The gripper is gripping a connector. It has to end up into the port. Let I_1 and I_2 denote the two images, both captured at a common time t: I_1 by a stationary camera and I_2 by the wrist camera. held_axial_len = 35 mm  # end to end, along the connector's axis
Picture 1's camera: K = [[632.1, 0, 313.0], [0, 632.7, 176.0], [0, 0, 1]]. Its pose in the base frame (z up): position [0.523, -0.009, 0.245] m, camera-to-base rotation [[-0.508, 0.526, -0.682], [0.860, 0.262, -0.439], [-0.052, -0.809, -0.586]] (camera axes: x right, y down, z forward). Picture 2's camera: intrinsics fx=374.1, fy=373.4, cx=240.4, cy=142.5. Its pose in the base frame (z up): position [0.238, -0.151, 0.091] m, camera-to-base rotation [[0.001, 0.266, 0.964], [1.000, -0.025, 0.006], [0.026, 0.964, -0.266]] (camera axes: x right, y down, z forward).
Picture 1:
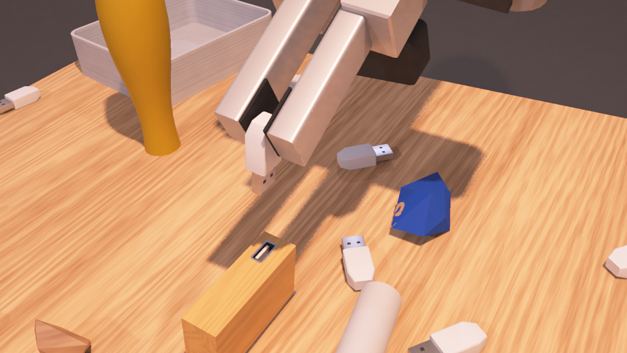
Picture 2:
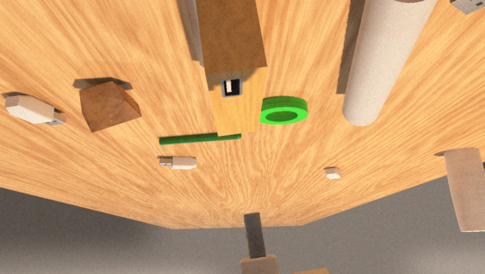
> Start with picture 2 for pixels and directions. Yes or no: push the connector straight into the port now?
Yes. It's lined up and straight, so guide it straight in.
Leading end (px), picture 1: [263, 186]
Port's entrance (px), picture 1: [263, 251]
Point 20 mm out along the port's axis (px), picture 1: [263, 220]
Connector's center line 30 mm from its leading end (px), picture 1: [263, 130]
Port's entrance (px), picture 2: [231, 87]
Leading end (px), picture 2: [250, 214]
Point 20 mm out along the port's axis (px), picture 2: [240, 147]
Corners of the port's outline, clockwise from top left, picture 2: [223, 80], [239, 78], [239, 94], [225, 96]
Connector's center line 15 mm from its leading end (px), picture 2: [259, 268]
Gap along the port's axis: 40.4 mm
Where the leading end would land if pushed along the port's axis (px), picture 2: [231, 87]
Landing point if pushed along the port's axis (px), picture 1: [263, 251]
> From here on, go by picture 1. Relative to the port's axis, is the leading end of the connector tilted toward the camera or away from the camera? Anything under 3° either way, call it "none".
none
